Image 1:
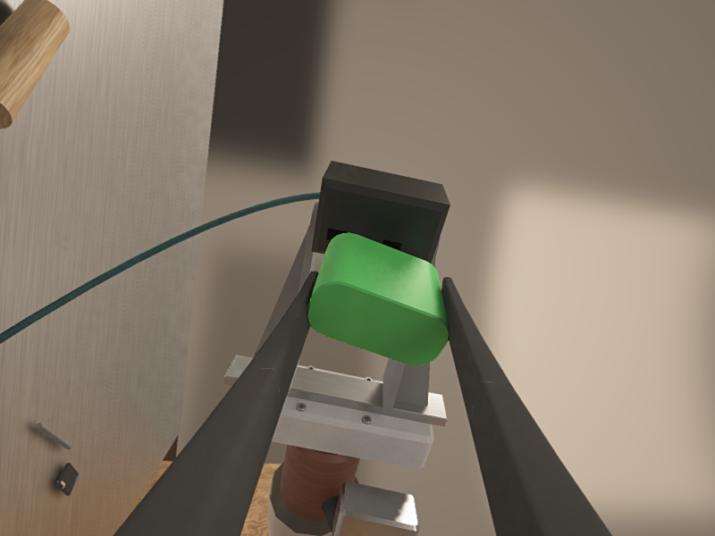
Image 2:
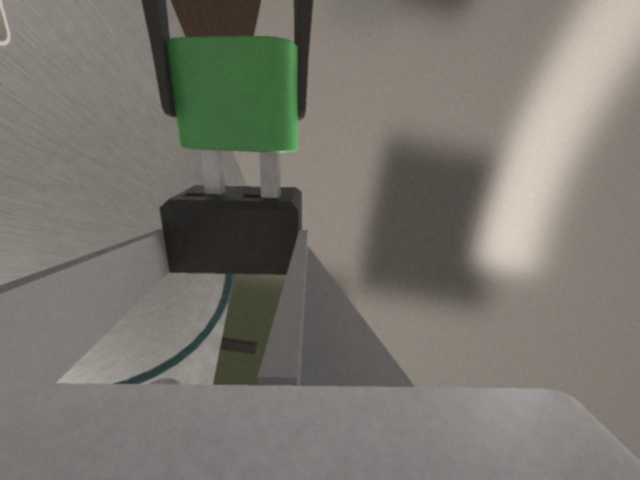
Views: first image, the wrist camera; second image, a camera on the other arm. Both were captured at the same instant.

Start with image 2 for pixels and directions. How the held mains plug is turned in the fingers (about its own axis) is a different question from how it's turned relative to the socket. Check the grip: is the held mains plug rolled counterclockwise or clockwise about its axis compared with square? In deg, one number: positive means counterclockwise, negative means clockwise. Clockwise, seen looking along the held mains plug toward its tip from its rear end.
-20.6
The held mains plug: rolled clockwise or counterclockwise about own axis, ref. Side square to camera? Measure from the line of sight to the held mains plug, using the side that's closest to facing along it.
clockwise
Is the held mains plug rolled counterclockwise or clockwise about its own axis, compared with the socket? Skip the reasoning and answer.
clockwise
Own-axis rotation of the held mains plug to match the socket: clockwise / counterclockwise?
counterclockwise
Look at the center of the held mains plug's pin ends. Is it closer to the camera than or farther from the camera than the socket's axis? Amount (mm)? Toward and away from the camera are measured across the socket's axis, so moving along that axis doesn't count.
2.8 mm closer
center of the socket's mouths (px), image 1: [363, 242]
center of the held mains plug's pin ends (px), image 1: [381, 248]
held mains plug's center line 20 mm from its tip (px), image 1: [380, 273]
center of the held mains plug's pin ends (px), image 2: [242, 196]
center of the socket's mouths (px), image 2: [223, 195]
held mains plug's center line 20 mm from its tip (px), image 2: [239, 140]
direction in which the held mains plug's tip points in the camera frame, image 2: [-0.02, 0.94, 0.35]
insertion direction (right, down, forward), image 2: [-0.02, 0.94, 0.35]
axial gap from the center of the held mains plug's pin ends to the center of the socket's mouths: 0.2 mm
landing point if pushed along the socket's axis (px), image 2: [243, 196]
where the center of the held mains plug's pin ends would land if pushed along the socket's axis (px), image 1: [381, 248]
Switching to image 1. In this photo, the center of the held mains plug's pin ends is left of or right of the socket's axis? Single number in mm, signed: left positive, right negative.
-7.2
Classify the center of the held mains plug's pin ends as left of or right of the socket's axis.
right
